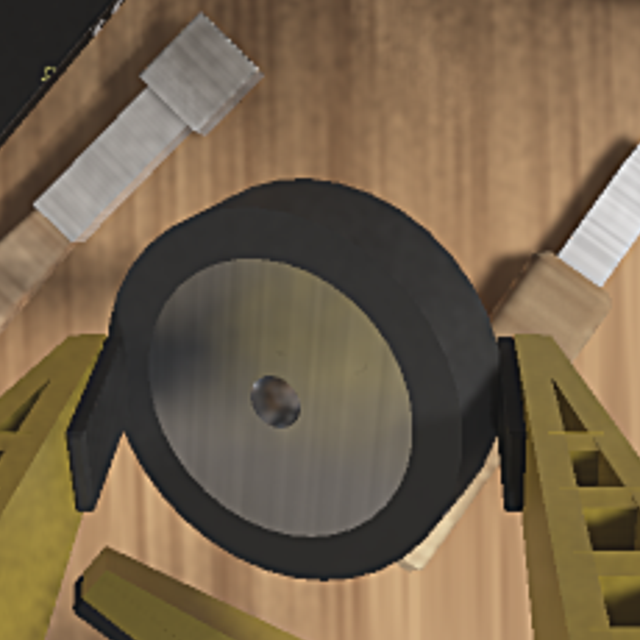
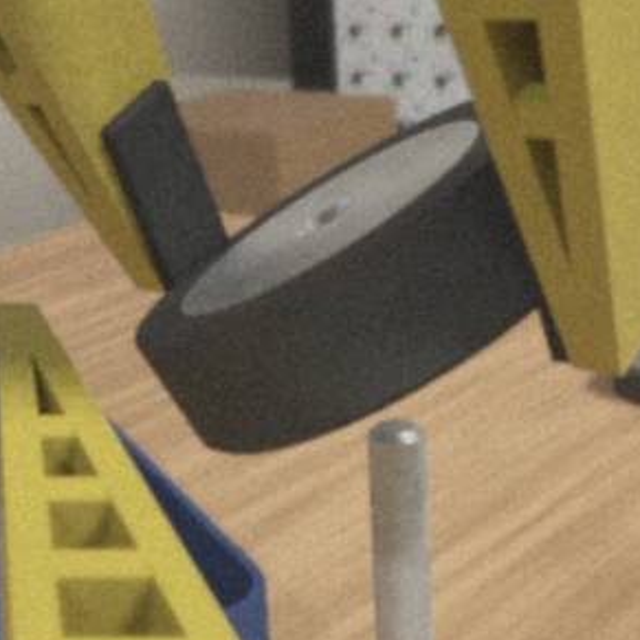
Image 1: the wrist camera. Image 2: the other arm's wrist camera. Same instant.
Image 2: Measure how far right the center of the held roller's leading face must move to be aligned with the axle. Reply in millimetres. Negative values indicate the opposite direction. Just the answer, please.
-0.4
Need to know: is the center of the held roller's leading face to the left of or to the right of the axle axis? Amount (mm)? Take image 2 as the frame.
Right, 0.4 mm
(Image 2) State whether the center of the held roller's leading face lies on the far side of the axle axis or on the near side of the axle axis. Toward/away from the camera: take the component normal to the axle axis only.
Near side
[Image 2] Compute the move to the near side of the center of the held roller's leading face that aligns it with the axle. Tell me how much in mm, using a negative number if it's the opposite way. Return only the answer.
-3.3
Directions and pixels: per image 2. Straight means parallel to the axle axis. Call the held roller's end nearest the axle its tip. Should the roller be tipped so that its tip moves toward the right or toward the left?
Its tip should move toward the left.
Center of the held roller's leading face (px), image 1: [329, 358]
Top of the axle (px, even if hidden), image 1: [313, 324]
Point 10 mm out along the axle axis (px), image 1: [305, 332]
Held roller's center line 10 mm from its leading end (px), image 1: [277, 400]
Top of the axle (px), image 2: [395, 425]
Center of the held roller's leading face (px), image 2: [396, 326]
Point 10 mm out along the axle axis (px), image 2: [391, 309]
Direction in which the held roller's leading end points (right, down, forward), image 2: [0.57, 0.82, 0.09]
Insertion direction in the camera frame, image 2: [0.11, 0.96, 0.25]
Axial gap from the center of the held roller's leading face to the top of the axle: 9.6 mm
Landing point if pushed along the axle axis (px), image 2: [401, 440]
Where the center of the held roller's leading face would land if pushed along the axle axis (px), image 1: [335, 348]
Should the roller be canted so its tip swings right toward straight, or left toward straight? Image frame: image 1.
Left
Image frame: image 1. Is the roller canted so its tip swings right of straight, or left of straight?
Right
